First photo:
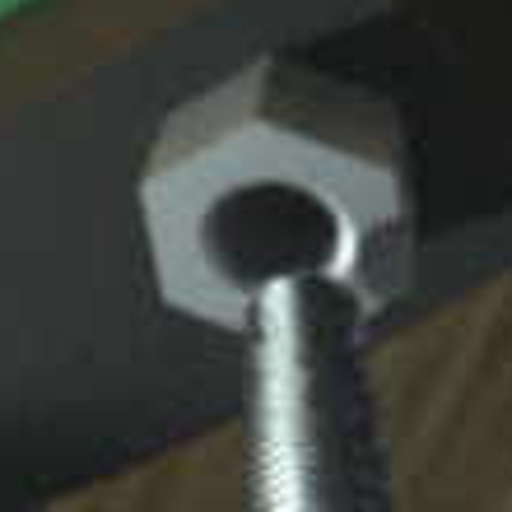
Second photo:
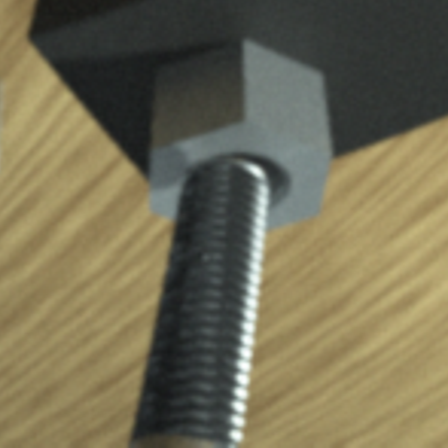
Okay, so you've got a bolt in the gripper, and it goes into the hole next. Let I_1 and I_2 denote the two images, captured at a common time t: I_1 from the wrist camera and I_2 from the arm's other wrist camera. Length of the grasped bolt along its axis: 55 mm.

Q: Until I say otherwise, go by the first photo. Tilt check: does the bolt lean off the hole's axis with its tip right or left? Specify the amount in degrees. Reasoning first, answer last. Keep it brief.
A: Tip at (304, 315)
20 mm back along its center line: (320, 494)
If it were straight, that would be at (278, 493)
The difference has a component of 41.8 px right
At about 18.82 px/mm, that's 41.8 / 18.82 = 2.2 mm
Its back end leans asin(2.2 / 20) = 6° that way, so its tip points left
Answer: left, 6°

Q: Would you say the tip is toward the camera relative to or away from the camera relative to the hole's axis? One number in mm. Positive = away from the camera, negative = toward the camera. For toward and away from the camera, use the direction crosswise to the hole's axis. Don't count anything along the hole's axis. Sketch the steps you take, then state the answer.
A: The first photo: tip at (304, 315), hole at (276, 240)
The second photo: tip at (226, 182), hole at (238, 185)
Let g be the gap along the axis, d the offset away from the first photo's camera, and s the offset to the right in the first photo
s ≈ 2.6 mm
In the first photo it looks 4.9 mm out along the axis: 0.51 g + 0.86 d - 0.02 s = 4.9
In the second photo it looks -0.4 mm out along the axis: 0.77 g - 0.59 d - 0.23 s = -0.4
Solving: g = 3.2 mm, d = 3.9 mm
Answer: 3.9
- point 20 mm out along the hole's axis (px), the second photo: (241, 357)
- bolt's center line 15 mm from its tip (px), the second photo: (206, 311)
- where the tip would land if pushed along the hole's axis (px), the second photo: (225, 157)
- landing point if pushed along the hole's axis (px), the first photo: (308, 291)
